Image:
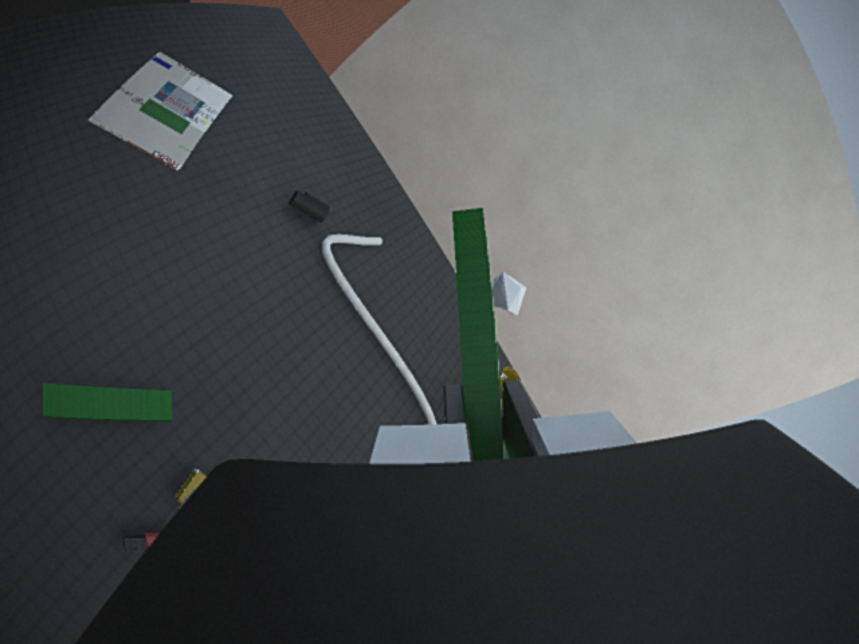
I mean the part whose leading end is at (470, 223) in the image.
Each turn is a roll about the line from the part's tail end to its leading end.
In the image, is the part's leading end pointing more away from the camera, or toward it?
away

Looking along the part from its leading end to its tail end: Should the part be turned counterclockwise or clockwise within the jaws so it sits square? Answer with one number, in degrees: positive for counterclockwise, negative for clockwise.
9
